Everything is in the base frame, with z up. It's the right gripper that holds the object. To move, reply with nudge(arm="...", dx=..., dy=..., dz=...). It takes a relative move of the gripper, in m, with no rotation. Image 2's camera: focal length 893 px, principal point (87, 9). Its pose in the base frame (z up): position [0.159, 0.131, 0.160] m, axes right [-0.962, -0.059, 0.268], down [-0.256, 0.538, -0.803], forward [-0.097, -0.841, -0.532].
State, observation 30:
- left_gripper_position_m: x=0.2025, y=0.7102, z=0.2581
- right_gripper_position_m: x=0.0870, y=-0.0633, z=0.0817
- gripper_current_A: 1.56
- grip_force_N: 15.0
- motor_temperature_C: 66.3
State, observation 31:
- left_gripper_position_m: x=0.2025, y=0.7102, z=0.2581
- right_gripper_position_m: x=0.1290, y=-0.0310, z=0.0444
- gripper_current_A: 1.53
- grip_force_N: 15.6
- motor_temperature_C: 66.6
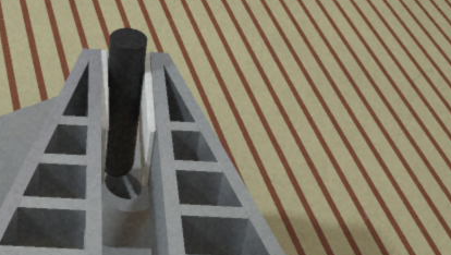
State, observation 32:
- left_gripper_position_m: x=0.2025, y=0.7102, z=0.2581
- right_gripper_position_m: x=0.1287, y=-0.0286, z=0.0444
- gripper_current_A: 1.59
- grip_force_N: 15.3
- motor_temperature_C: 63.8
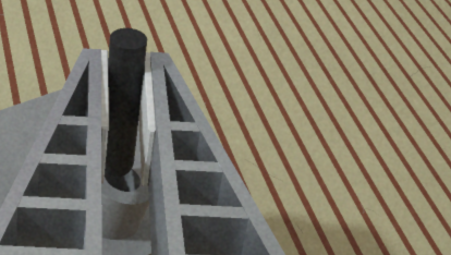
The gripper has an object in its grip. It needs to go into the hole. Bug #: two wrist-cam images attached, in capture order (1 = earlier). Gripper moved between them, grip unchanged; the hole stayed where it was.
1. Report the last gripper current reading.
1.59 A
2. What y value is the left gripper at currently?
0.7102 m
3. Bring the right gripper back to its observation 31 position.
nudge(arm="right", dx=0.0003, dy=-0.0024, dz=0.0000)
